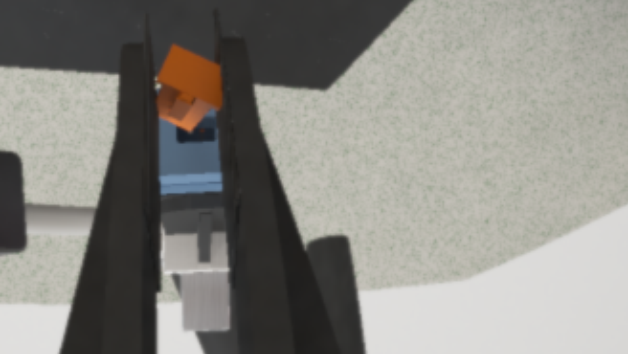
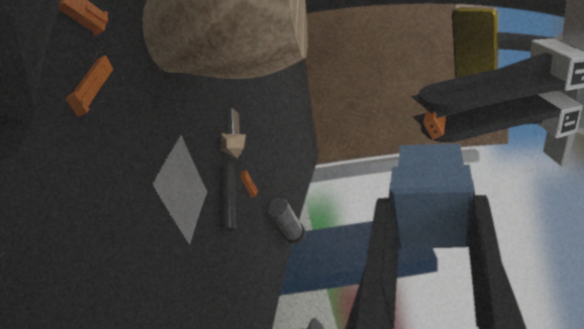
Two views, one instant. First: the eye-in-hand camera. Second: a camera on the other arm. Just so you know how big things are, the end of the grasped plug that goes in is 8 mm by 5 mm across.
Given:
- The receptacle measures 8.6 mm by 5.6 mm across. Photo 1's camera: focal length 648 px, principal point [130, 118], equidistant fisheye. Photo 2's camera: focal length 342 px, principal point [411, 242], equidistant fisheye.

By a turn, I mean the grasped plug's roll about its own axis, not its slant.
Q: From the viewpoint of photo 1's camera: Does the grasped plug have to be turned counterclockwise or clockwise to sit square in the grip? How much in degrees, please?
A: Counterclockwise, 27°
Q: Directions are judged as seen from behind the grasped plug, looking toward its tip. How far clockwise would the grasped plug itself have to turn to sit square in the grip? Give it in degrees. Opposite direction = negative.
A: -27
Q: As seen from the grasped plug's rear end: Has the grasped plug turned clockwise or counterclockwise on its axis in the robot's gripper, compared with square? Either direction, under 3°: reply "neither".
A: Clockwise
